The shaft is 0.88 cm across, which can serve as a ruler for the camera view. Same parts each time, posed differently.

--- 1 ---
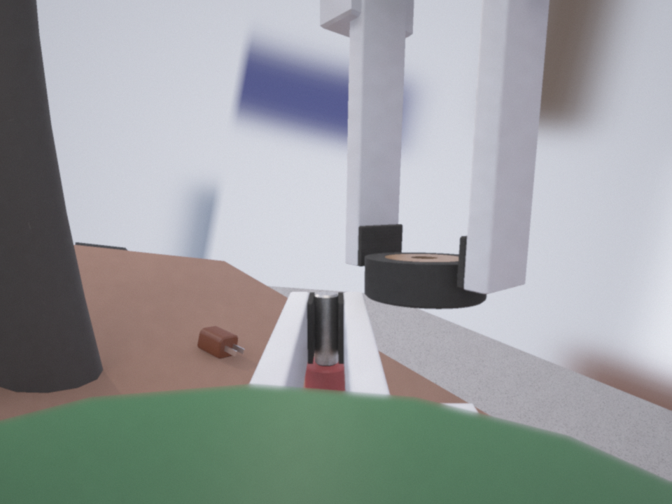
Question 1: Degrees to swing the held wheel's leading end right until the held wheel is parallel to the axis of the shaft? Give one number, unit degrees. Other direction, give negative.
0.2
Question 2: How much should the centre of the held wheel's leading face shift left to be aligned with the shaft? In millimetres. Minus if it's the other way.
34.1
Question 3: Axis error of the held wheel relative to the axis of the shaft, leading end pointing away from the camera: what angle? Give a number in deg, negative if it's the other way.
-0.5
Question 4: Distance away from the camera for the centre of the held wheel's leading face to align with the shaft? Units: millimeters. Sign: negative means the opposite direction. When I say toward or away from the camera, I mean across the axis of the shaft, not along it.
7.5
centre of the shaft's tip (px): (326, 293)
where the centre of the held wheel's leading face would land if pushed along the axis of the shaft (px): (423, 299)

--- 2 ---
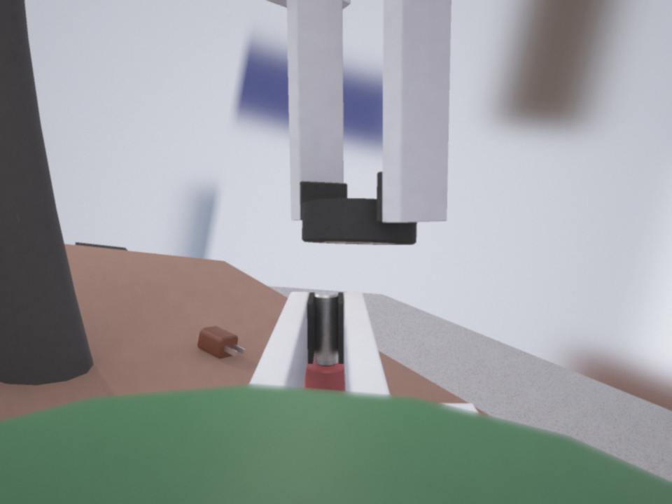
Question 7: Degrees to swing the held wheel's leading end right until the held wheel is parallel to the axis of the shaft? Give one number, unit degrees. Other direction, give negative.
1.4
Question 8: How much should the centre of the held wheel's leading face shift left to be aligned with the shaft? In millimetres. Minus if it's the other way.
11.5
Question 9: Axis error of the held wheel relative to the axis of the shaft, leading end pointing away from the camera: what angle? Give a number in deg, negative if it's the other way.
-5.6
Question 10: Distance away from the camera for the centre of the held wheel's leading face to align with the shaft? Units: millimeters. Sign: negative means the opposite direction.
3.6
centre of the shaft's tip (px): (326, 293)
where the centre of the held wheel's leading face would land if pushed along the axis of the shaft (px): (358, 295)

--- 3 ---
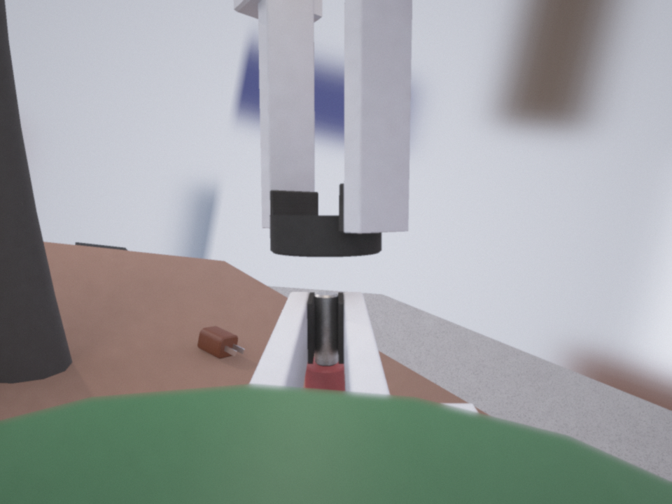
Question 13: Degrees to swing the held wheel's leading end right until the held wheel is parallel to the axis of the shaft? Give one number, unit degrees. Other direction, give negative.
0.0
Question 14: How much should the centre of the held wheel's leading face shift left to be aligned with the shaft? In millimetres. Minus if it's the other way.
0.0
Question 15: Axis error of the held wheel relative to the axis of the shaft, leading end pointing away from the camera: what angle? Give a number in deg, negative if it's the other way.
0.0
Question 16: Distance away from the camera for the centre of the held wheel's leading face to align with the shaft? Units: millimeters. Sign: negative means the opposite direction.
0.0
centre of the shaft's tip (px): (326, 293)
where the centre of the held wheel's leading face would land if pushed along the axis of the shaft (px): (326, 293)

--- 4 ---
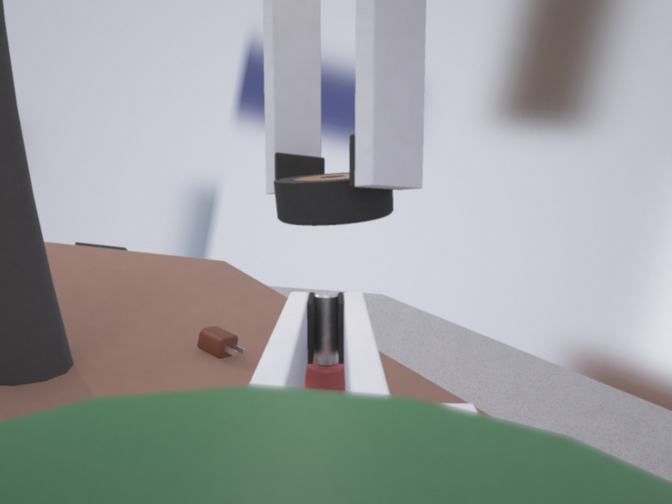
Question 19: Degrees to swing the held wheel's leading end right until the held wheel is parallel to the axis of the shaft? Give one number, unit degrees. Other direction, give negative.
-4.0
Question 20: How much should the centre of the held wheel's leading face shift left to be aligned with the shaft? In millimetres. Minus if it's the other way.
3.3
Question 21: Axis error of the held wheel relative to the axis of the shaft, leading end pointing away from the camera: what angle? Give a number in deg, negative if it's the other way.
9.1
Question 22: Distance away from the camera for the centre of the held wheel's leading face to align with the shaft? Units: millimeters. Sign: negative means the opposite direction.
4.6
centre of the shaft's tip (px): (326, 293)
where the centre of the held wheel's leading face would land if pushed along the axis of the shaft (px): (335, 295)

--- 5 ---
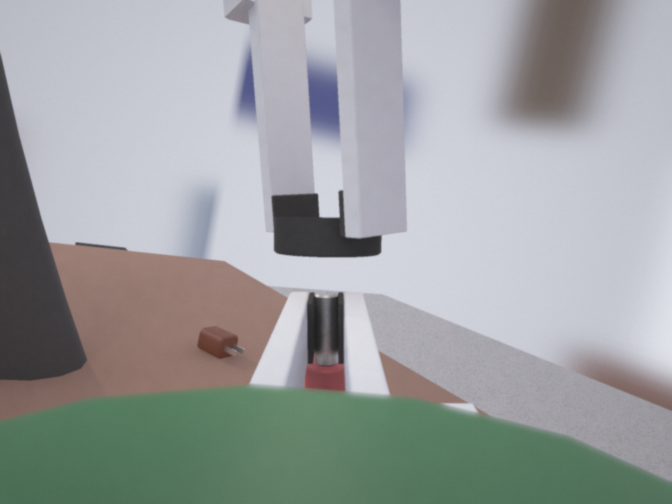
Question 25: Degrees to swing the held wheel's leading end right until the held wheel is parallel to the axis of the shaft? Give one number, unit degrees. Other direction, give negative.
1.1
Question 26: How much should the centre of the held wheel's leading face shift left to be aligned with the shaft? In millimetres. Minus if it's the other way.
0.5
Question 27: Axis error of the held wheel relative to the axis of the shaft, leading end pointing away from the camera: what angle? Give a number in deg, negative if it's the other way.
-1.1
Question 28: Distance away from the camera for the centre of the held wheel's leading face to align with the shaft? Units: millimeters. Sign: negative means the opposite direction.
-4.8
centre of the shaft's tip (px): (326, 293)
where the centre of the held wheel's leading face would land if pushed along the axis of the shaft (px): (327, 290)

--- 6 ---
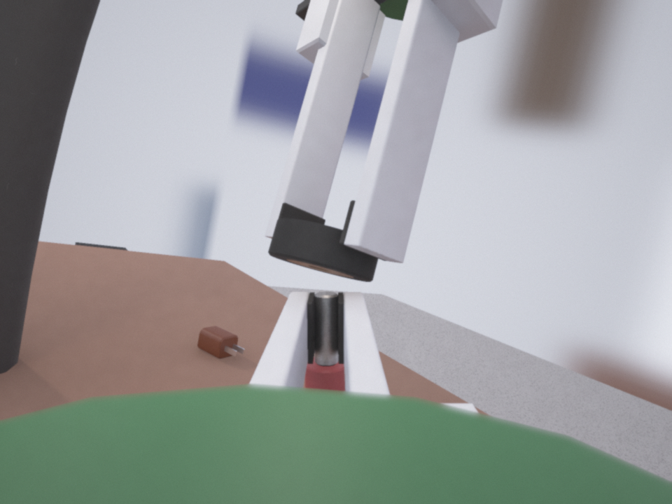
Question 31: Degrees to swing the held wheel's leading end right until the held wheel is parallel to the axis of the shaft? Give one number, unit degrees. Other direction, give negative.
15.2
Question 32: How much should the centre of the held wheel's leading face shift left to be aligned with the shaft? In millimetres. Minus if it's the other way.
-2.3
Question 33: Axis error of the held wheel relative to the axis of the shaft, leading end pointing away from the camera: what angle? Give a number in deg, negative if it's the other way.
-11.4
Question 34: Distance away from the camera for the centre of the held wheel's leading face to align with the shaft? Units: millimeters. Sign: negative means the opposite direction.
-2.8
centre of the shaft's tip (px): (326, 293)
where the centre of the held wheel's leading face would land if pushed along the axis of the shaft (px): (320, 291)

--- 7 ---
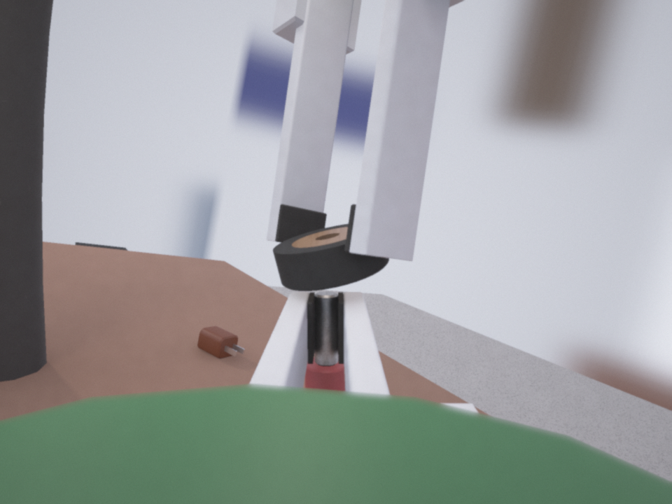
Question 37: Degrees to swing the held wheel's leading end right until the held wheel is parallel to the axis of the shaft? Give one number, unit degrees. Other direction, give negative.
-12.6
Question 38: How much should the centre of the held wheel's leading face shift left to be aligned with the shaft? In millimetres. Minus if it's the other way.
3.4
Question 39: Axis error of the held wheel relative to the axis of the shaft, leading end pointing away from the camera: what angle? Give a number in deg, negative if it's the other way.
7.7
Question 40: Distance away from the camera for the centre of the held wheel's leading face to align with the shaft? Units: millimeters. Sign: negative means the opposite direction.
-0.3
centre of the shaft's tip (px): (326, 293)
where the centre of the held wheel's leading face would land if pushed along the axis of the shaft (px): (335, 293)
